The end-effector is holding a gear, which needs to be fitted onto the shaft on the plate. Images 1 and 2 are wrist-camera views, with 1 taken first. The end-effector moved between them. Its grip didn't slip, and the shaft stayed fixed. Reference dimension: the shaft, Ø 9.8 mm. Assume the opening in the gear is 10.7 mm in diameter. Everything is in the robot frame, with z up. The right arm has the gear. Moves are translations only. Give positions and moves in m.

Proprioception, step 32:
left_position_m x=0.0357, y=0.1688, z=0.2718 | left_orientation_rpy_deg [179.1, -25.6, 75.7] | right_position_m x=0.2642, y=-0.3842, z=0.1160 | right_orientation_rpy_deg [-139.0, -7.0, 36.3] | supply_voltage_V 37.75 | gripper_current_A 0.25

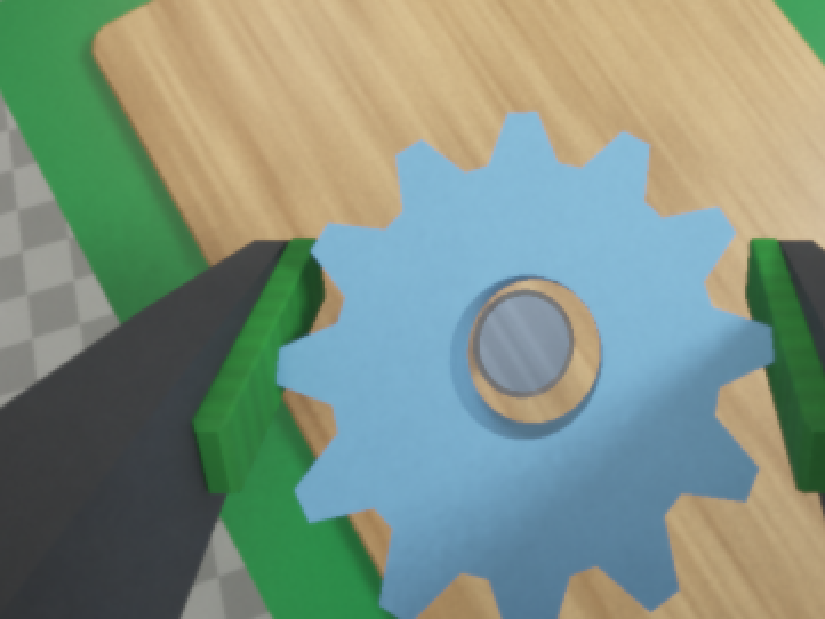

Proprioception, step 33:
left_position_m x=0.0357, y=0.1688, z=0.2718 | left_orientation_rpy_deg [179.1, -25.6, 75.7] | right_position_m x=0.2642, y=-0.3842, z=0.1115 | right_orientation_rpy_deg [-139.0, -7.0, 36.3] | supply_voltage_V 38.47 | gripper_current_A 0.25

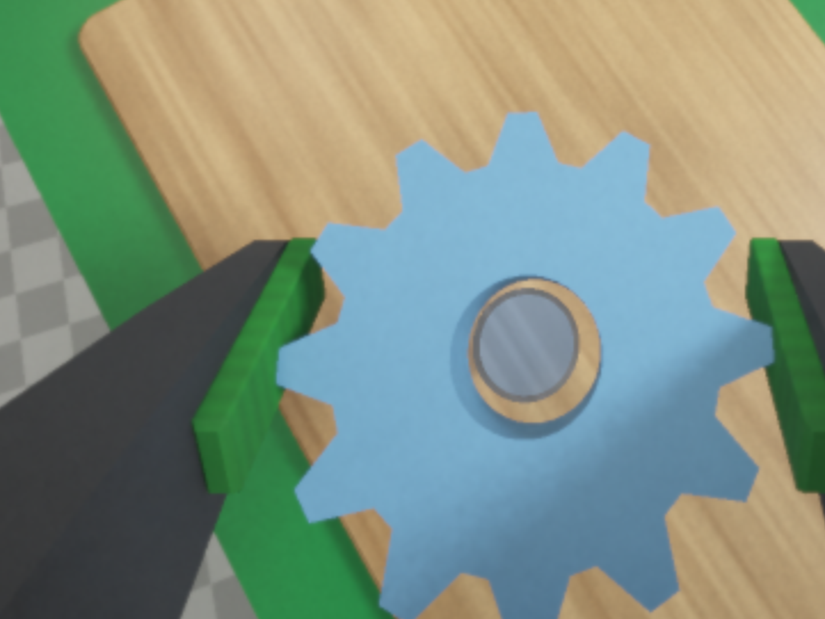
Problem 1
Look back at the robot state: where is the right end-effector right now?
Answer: x=0.2642, y=-0.3842, z=0.1115
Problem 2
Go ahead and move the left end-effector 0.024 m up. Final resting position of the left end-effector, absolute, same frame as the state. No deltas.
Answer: x=0.0357, y=0.1688, z=0.2958
